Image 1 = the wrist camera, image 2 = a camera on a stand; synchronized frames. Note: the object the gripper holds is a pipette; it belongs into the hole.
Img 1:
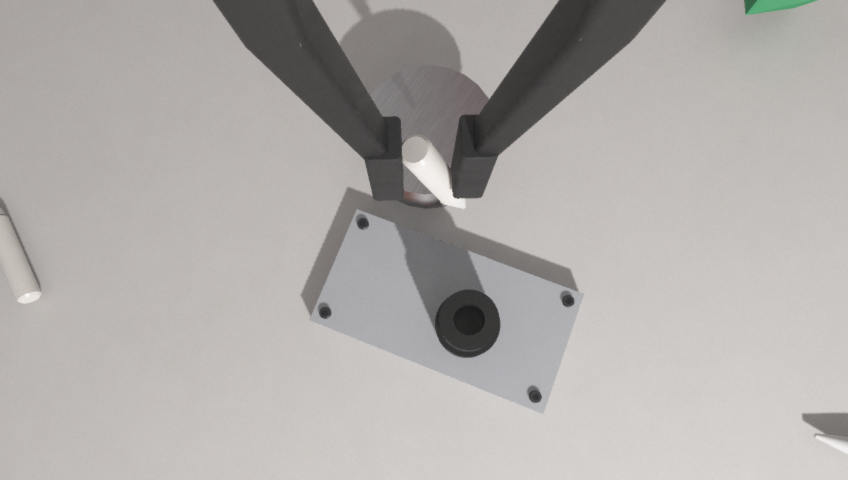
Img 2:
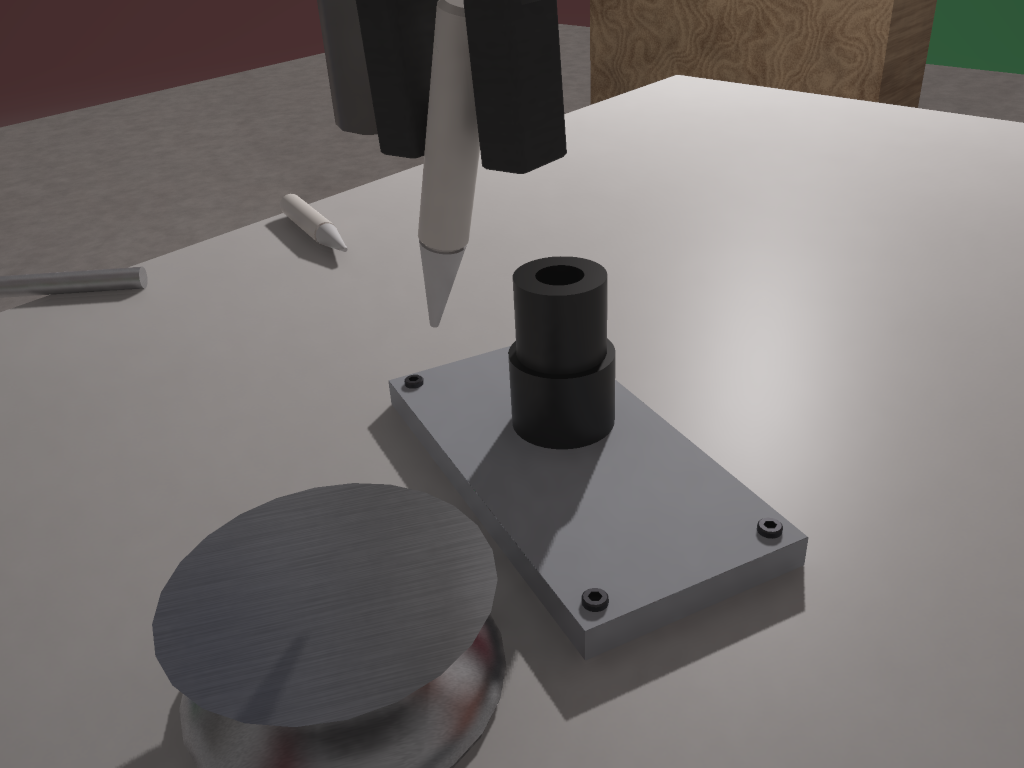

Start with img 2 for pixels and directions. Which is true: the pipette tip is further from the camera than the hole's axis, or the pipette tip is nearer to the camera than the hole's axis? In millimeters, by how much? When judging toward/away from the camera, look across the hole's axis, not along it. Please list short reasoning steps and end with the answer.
Tip at (434, 324), hole at (559, 275)
Gap along the axis ≈ 4.7 mm
Pushed straight in, it lands at (436, 345)
Its miss has a component of 62.8 px nearer to the camera
Scale that way ≈ 2.07 px/mm
Offset = 62.8 / 2.07 = 30.3 mm
So: nearer, 30.3 mm
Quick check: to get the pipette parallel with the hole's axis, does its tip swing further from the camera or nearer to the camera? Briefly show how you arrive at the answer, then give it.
If it were straight, the pipette would be seen about 63° from end-on
It's seen about 54° from end-on
Its top leans 63 - 54 = 9° nearer to the camera, so its tip points further from the camera
So: nearer
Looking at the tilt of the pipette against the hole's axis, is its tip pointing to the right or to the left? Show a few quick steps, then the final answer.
Tip at (434, 324)
50 mm back along its center line: (460, 77)
If it were straight, that would be at (406, 61)
The difference has a component of 54.0 px to the right
At about 6.03 px/mm, that's 54.0 / 6.03 = 9.0 mm
Its top leans asin(9.0 / 50) = 10° that way, so its tip points to the left
So: left
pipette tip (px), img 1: (463, 206)
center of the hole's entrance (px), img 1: (469, 319)
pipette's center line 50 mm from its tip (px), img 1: (426, 163)
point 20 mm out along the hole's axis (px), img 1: (471, 314)
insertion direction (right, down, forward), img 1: [0.04, 0.21, 0.98]
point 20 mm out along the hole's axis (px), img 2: (557, 190)
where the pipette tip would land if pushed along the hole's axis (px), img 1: (463, 209)
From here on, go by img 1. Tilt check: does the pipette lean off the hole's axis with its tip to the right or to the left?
right
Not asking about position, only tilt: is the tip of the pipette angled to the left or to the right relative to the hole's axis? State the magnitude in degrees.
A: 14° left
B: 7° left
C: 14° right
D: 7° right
C
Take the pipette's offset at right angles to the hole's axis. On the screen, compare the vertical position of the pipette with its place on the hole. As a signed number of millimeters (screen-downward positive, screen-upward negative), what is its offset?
-40.7 mm
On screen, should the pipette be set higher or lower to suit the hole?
lower
